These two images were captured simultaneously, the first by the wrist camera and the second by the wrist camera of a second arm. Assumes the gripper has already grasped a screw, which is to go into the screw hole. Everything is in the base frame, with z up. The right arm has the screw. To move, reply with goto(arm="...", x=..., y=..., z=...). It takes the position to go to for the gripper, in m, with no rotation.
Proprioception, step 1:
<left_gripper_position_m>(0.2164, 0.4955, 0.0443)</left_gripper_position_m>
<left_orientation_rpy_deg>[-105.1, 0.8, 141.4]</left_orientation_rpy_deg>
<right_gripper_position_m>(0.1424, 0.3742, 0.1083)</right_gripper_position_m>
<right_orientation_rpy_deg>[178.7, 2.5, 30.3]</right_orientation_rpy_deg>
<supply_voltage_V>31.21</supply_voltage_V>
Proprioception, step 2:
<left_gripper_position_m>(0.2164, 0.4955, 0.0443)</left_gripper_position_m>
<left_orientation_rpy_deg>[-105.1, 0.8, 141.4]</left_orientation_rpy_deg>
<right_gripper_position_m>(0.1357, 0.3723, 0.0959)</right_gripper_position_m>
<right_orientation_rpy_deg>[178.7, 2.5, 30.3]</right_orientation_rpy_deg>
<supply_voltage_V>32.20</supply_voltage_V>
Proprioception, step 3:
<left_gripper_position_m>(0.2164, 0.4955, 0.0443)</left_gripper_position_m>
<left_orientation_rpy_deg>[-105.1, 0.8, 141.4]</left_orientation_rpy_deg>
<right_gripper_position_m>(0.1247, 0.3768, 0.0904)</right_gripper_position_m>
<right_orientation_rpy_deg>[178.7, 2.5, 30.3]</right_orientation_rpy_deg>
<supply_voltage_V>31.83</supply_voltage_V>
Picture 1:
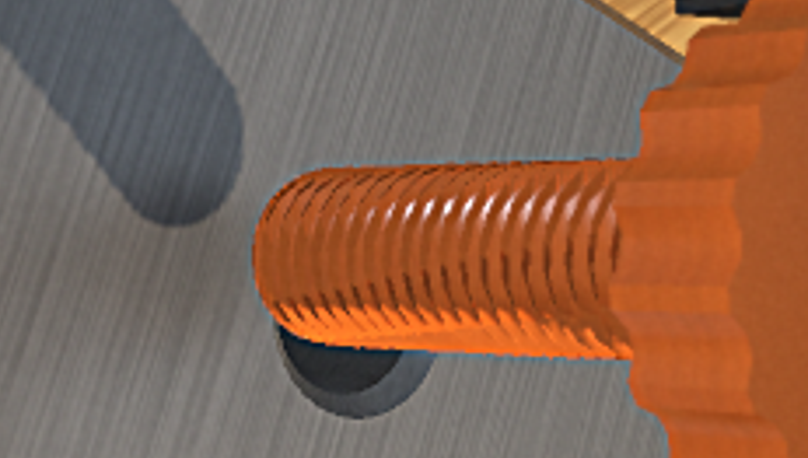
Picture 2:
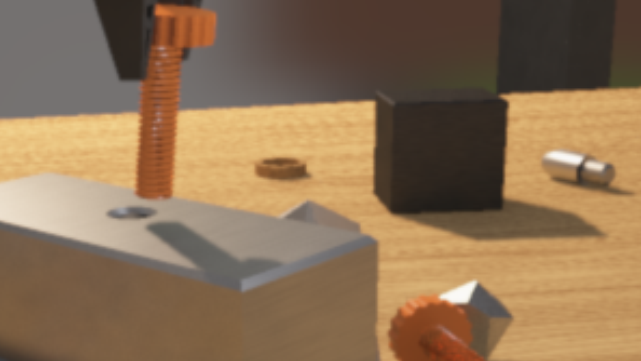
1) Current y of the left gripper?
0.4955 m

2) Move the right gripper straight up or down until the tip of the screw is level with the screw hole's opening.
goto(arm="right", x=0.1247, y=0.3768, z=0.0846)
